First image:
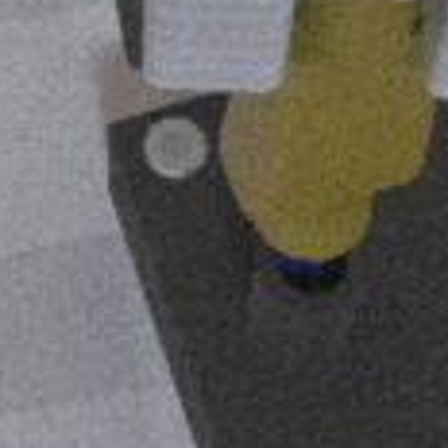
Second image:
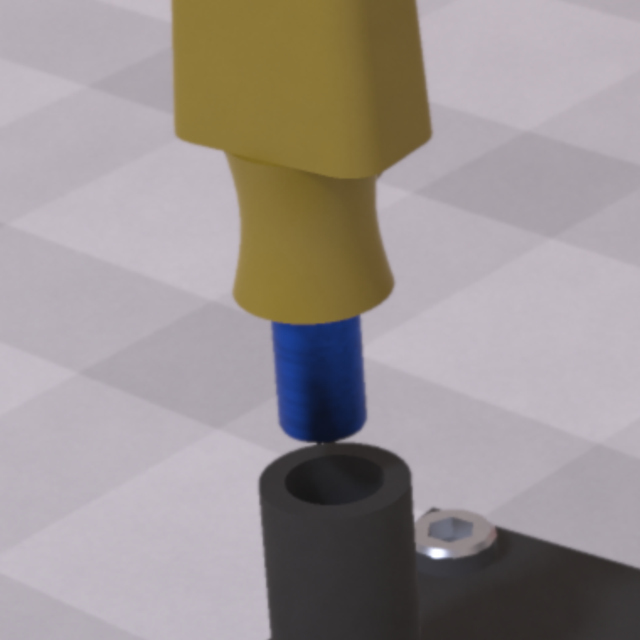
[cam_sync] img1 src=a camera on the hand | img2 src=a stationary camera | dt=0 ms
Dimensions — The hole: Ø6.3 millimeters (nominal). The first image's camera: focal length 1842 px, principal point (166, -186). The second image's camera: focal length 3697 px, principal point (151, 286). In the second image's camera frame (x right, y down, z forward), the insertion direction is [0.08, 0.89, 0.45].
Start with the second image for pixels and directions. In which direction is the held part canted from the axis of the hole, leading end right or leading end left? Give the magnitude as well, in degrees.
0.0 degrees
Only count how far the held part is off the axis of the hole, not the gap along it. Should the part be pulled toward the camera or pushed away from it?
pulled
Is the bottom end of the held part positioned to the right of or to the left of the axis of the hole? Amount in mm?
0 mm
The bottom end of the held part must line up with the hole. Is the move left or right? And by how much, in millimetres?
0 mm
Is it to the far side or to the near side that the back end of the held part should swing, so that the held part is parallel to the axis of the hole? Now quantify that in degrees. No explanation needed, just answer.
0.0 degrees
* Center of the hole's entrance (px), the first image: (311, 259)
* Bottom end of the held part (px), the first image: (301, 242)
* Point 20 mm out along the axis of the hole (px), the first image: (332, 171)
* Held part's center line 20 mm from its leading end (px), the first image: (321, 150)
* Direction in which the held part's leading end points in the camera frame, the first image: [-0.02, 0.55, 0.84]
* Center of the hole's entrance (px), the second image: (334, 479)
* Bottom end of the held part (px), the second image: (323, 422)
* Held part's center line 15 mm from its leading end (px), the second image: (307, 206)
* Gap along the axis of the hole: 4 mm
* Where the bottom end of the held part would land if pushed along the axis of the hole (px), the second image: (326, 471)
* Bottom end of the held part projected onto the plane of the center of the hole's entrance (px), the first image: (298, 256)
